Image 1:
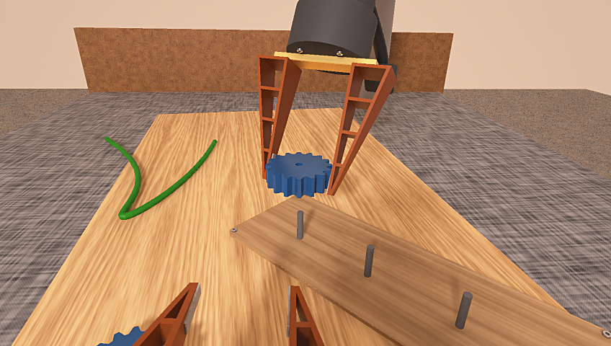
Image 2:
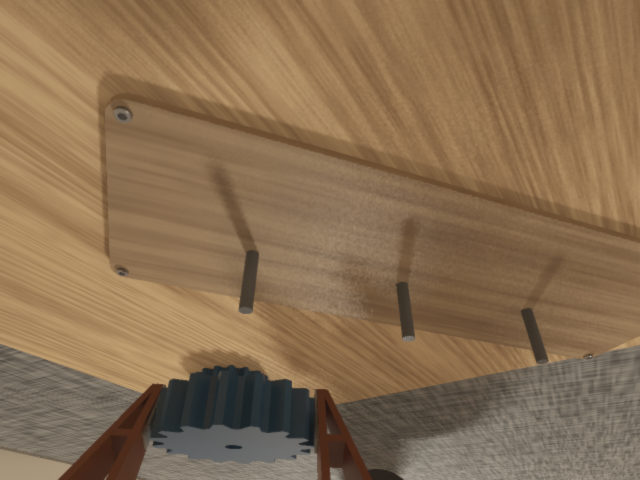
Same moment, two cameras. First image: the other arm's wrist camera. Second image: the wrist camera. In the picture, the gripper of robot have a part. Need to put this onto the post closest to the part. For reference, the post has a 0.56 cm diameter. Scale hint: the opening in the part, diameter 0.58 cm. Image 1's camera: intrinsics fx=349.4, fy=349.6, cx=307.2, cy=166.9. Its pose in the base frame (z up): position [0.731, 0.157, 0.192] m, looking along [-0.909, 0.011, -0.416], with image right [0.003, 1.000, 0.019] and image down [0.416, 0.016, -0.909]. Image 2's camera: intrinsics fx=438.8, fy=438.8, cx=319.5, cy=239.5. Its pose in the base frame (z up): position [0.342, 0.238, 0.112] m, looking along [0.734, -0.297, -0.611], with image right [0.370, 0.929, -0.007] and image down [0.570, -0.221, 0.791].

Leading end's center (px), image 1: (298, 182)
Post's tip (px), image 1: (300, 212)
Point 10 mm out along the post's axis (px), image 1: (300, 202)
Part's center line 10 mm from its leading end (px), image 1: (299, 170)
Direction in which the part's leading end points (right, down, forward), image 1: [-0.02, 0.91, 0.42]
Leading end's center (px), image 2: (239, 398)
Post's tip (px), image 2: (245, 310)
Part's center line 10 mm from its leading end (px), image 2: (235, 428)
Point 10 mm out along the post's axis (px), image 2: (242, 334)
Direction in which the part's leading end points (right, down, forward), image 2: [0.01, -0.79, 0.61]
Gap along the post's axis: 31.9 mm
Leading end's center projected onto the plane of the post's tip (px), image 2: (248, 317)
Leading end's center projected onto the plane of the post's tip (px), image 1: (298, 215)

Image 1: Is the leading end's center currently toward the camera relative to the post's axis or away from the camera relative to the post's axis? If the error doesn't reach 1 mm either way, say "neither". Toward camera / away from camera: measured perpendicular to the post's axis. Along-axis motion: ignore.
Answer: Toward

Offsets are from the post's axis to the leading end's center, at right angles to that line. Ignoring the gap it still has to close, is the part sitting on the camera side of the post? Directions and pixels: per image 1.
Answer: Yes

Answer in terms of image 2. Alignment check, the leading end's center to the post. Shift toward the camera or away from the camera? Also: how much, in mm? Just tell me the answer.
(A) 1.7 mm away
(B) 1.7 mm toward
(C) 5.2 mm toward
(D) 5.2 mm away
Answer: C
